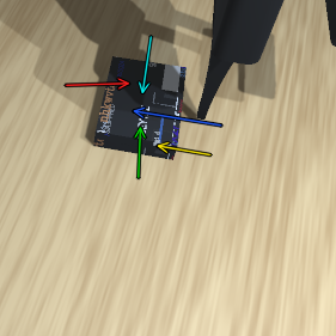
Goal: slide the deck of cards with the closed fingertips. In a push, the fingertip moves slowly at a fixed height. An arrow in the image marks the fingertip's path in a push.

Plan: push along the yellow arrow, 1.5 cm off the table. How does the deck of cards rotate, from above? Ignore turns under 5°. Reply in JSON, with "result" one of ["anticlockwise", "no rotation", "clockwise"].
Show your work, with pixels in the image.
The push goes from [210, 154] to [158, 145].
In the image, it goes mostly left.
The center of mass is at [141, 105]. Projected to the push's height, it's at [142, 101].
The push's line passes below the center of mass.
Pushing left, below the center of mass, turns it clockwise.
Answer: {"result": "clockwise"}
